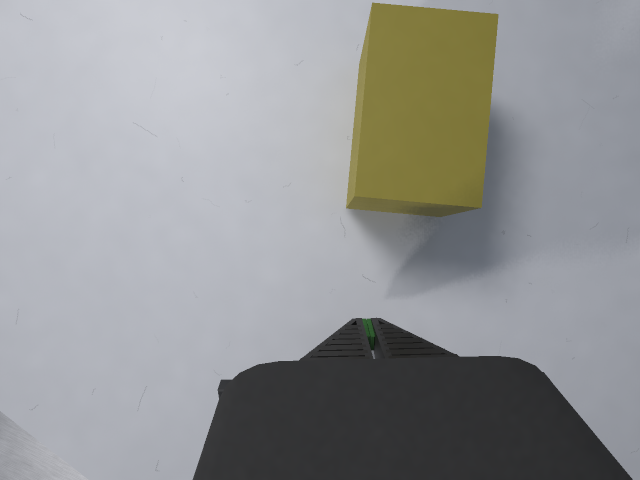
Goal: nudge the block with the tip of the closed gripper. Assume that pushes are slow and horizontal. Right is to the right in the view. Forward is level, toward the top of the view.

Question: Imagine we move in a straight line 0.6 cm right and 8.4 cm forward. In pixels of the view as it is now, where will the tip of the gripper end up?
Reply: [377, 157]

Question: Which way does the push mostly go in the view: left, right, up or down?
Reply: up

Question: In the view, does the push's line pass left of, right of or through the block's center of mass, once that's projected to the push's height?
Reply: Left of it

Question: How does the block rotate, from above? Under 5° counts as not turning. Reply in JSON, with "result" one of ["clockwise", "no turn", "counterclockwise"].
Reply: {"result": "clockwise"}
